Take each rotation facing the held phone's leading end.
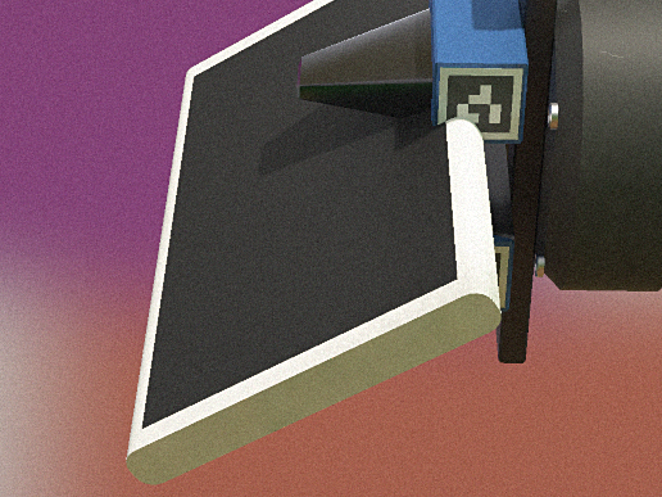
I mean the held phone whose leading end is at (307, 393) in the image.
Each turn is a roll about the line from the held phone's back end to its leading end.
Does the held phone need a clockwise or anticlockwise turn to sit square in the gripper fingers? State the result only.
clockwise
